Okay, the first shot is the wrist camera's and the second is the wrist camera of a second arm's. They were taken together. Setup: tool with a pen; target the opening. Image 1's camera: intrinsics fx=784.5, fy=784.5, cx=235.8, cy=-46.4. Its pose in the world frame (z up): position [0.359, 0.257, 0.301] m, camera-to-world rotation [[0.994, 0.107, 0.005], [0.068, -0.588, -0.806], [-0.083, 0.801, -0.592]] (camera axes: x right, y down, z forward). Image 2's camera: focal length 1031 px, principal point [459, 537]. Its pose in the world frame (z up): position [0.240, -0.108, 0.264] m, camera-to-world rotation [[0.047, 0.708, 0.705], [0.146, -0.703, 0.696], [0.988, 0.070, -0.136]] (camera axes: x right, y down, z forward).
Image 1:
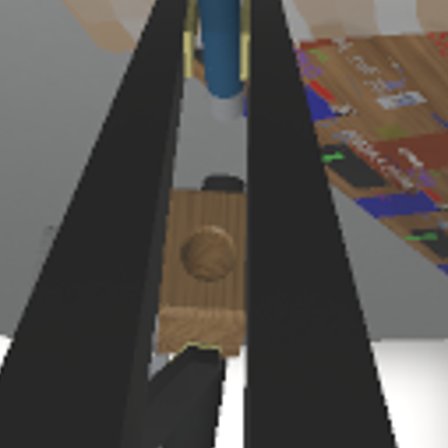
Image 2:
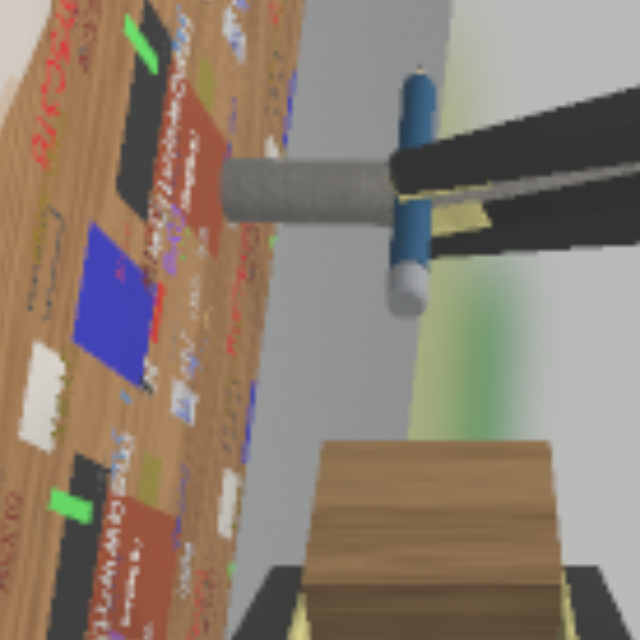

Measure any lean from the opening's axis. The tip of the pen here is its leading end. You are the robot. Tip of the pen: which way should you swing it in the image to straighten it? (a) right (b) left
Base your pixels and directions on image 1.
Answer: b
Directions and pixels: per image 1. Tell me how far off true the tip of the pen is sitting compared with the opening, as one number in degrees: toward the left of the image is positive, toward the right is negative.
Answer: -7°
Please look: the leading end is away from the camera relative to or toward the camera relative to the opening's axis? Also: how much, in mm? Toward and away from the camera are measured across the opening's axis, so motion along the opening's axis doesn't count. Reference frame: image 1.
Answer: Away, 9.3 mm
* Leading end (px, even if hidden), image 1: [227, 107]
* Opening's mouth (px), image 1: [208, 253]
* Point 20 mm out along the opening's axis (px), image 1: [212, 221]
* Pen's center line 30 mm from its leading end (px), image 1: [221, 28]
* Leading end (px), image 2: [406, 305]
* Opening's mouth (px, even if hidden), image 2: [447, 491]
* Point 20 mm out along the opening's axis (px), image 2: [447, 420]
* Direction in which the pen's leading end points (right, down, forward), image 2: [0.00, 0.78, -0.63]
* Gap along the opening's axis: 61.1 mm
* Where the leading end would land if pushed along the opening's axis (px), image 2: [394, 492]
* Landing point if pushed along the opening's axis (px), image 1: [211, 222]
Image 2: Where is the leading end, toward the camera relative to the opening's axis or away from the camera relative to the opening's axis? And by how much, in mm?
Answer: Away, 0.8 mm
